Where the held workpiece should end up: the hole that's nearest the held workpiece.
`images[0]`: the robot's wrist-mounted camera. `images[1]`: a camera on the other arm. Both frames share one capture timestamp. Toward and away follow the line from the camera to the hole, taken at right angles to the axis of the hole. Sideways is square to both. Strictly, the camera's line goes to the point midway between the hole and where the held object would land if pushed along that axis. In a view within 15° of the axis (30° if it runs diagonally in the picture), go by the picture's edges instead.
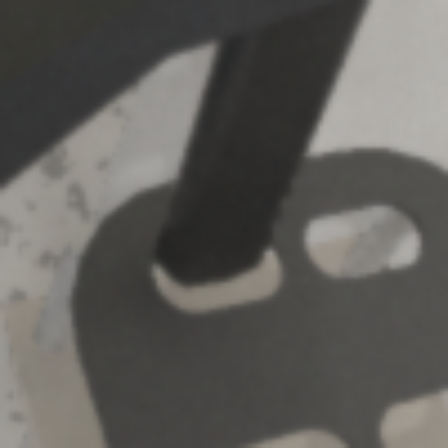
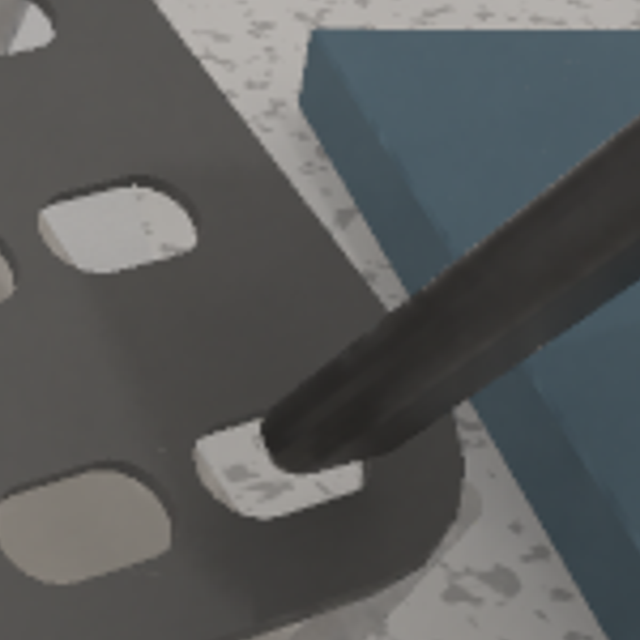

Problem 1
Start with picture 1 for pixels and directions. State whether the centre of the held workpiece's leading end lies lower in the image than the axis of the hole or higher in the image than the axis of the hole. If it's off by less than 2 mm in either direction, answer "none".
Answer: none

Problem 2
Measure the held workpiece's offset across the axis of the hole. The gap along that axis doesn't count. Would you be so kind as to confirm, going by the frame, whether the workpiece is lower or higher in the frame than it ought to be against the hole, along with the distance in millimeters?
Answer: Lower, 1.0 mm

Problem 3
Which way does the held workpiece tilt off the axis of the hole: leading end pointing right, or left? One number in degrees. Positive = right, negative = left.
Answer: +4

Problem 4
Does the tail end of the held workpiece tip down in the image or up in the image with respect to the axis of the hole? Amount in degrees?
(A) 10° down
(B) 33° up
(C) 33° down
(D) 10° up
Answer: D

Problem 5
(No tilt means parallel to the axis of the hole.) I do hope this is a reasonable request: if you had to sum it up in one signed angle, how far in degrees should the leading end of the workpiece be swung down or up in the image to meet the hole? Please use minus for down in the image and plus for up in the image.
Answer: +10°

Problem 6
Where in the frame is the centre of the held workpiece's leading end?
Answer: (203,272)

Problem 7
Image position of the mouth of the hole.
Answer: (220,269)

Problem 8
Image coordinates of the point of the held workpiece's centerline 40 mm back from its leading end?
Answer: (285,42)

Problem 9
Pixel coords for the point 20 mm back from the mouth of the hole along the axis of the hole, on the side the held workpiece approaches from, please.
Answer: (269,197)

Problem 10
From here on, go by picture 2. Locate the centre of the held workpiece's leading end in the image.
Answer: (307,447)

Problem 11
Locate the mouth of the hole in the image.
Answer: (283,458)

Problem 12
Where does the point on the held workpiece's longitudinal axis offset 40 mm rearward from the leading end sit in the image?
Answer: (607,225)

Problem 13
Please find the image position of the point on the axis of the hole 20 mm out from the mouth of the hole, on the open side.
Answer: (389,317)

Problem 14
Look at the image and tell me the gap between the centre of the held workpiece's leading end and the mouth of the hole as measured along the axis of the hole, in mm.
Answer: 0.5 mm

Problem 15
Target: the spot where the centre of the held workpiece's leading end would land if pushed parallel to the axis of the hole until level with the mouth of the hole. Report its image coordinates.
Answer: (305,450)

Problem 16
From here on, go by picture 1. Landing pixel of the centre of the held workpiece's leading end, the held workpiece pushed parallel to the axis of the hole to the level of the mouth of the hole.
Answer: (202,273)
